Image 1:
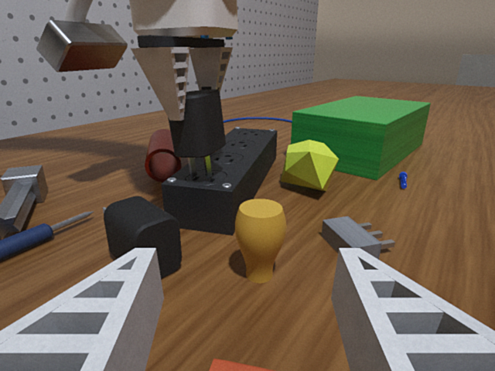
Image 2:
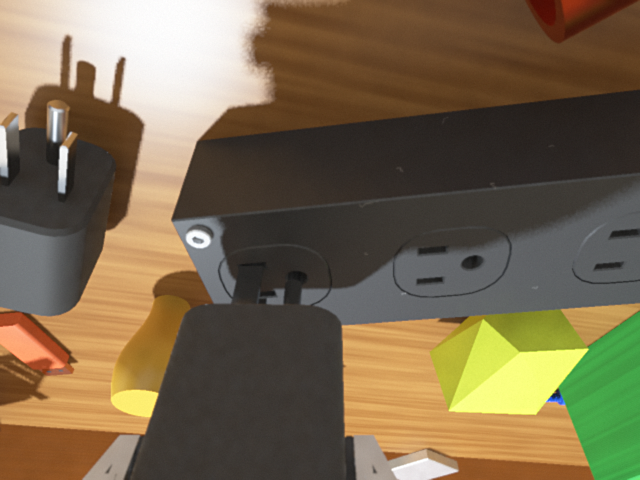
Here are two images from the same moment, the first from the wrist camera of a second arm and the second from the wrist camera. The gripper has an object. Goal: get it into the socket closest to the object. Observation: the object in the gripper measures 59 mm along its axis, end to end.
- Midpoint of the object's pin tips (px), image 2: [272, 283]
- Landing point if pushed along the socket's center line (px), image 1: [205, 177]
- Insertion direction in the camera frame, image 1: [-0.01, 0.93, 0.38]
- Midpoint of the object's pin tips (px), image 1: [205, 174]
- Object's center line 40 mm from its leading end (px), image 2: [253, 422]
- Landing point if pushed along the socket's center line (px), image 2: [272, 278]
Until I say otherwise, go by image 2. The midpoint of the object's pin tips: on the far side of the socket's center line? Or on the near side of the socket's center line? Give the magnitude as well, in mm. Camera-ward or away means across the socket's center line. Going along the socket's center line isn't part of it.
Near side, 1 mm
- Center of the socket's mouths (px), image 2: [276, 280]
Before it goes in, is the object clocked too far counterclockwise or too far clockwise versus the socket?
clockwise
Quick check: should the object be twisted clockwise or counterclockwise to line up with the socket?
counterclockwise
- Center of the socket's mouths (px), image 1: [206, 176]
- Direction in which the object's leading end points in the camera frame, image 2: [0.02, -0.65, 0.76]
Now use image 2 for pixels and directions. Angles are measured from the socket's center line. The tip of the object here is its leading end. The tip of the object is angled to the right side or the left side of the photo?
It is angled to the right side.
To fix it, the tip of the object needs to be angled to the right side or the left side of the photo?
It needs to be angled to the left side.
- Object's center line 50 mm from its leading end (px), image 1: [194, 106]
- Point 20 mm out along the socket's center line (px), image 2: [270, 342]
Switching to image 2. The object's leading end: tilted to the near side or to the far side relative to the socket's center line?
Far side
